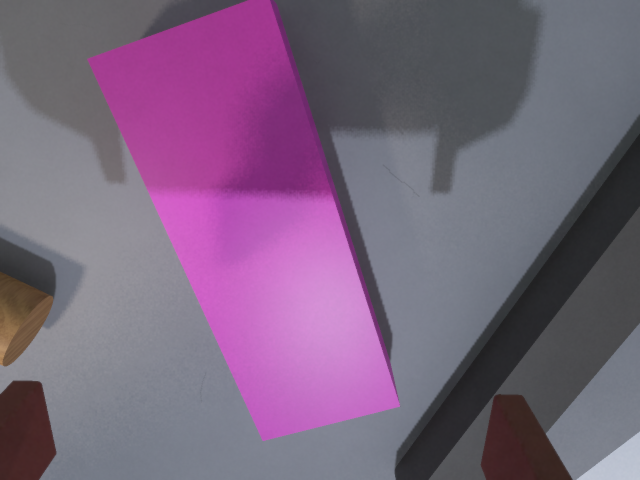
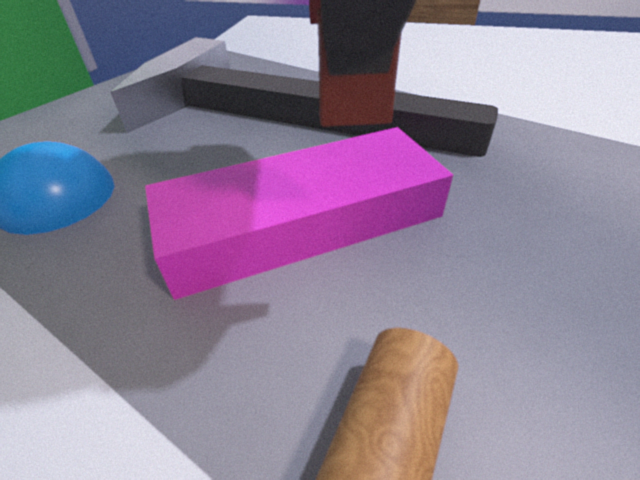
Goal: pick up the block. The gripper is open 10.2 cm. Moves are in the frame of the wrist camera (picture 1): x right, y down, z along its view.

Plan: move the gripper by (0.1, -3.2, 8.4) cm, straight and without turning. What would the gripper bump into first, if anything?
The table
